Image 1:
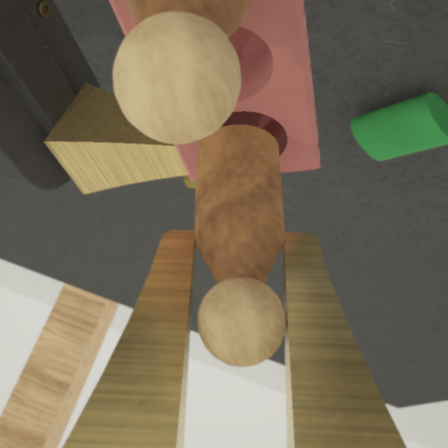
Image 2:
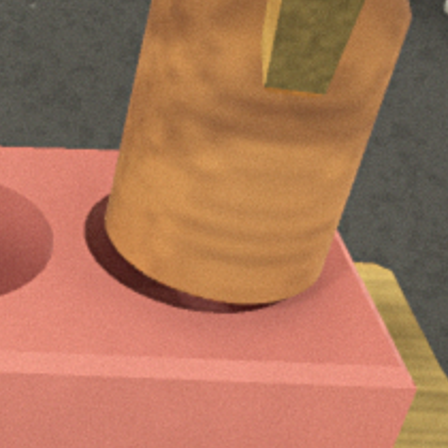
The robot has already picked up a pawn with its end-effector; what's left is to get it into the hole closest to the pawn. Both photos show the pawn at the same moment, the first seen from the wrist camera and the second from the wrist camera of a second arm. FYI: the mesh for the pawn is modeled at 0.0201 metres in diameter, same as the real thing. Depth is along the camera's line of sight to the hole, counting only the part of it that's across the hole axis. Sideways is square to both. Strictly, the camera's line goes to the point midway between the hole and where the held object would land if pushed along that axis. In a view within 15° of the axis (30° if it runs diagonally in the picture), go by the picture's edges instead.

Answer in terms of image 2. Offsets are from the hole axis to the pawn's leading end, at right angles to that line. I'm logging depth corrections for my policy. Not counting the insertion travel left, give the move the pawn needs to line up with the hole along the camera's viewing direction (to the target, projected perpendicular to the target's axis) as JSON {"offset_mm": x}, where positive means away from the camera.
{"offset_mm": 1}
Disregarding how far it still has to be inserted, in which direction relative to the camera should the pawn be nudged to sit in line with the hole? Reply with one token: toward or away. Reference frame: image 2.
away
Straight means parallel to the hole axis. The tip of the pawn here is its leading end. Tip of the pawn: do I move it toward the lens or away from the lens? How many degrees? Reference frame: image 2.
Away from the lens, 3°
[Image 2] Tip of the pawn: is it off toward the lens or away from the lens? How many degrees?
Toward the lens, 3°
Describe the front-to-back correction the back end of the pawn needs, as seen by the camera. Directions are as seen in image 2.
Leaning toward the camera
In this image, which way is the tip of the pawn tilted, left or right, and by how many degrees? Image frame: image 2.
Left, 2 degrees
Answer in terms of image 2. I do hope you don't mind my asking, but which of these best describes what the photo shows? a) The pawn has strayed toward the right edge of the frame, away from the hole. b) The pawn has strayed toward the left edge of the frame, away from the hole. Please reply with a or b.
a
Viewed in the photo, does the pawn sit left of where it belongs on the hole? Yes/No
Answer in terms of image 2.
No
